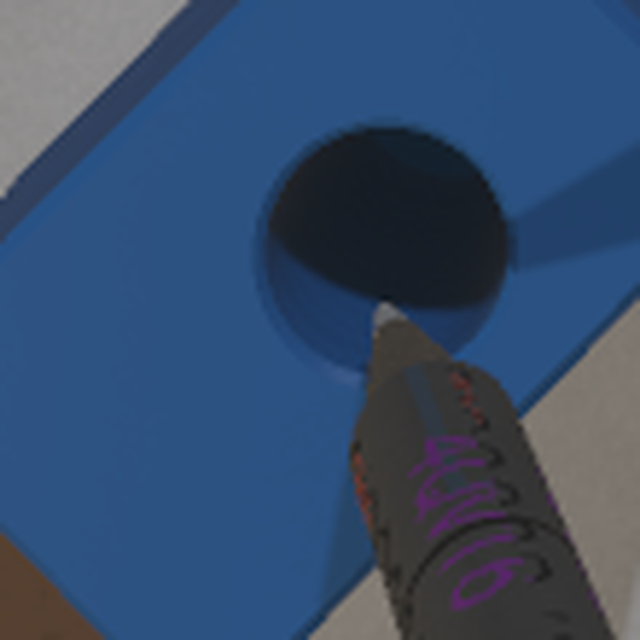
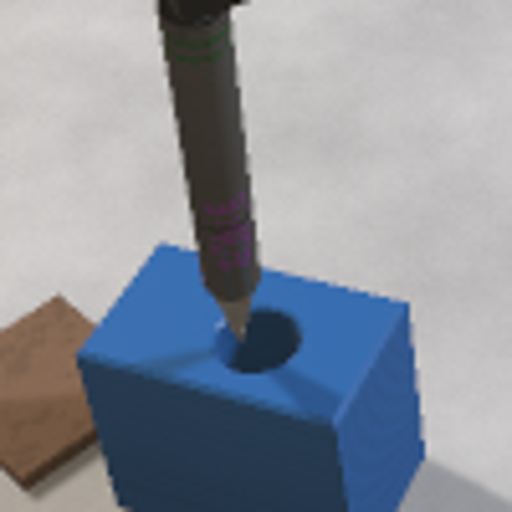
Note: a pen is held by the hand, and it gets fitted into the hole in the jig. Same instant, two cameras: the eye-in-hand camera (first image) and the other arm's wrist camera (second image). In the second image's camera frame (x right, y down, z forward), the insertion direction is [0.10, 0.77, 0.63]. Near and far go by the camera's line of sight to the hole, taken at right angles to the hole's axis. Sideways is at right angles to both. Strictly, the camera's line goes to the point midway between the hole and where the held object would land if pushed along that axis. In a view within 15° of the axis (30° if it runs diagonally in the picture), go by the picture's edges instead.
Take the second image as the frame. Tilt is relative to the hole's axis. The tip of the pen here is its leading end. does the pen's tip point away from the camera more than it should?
yes

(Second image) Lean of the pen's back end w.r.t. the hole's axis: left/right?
Right

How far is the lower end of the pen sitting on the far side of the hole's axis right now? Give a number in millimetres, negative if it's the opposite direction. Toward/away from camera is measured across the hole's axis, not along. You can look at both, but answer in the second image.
-1

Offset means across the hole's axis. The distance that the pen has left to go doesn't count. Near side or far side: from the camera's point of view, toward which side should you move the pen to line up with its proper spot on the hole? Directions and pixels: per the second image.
Far side
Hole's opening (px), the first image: (385, 254)
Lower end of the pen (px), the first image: (384, 310)
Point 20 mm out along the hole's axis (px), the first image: (340, 371)
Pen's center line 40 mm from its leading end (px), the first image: (487, 587)
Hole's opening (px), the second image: (256, 338)
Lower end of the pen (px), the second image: (240, 339)
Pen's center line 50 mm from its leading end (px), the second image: (217, 181)
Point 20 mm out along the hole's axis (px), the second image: (241, 258)
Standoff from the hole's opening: 1 mm
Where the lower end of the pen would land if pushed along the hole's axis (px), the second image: (241, 344)
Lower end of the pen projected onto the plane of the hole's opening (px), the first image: (387, 301)

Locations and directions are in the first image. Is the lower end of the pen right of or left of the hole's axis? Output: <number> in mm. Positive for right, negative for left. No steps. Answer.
1
